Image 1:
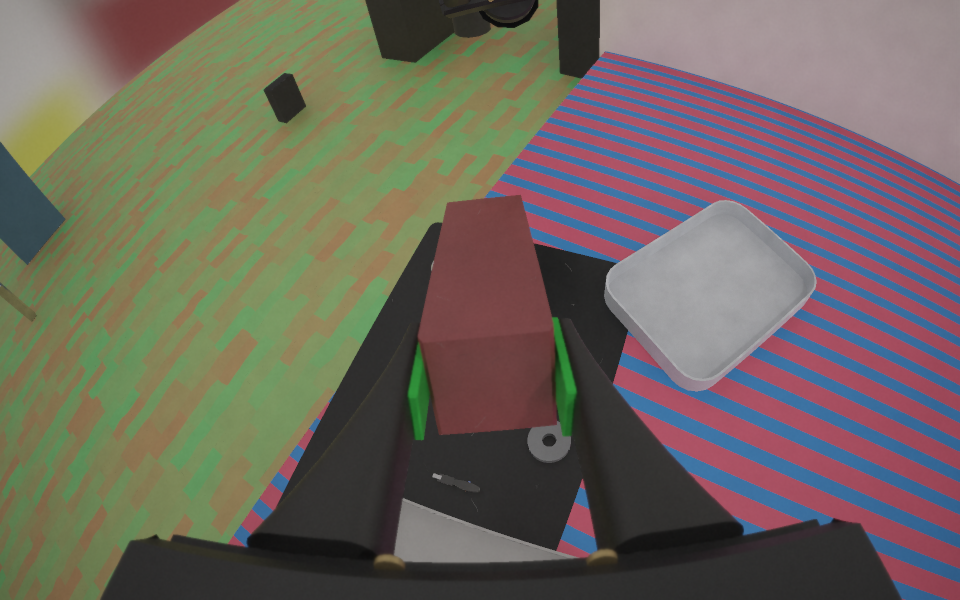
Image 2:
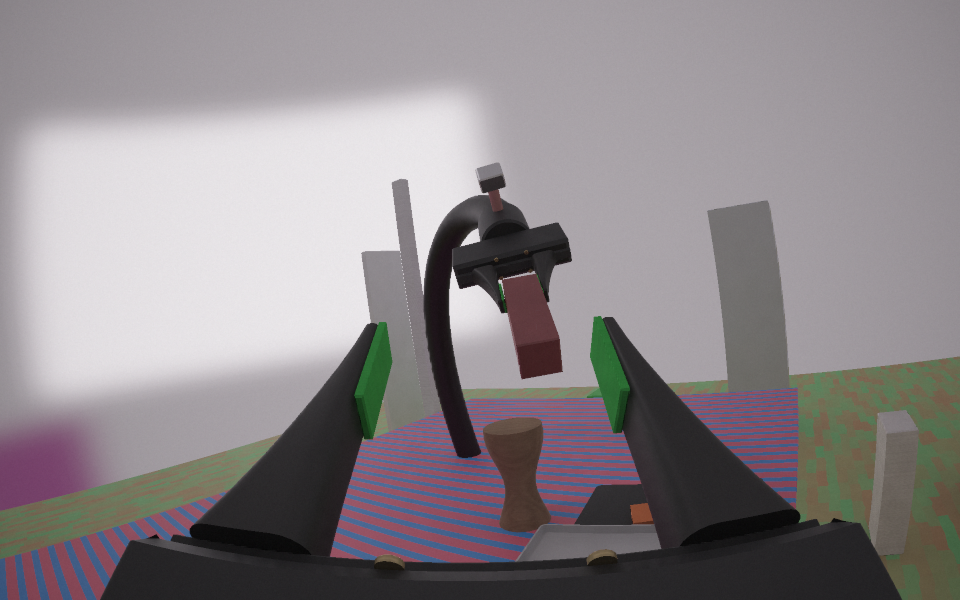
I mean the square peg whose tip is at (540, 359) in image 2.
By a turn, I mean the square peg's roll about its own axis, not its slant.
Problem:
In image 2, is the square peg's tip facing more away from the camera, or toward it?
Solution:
toward
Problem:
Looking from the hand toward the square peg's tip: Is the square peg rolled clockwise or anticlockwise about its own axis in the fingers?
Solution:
anticlockwise
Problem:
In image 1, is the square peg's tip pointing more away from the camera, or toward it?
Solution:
away
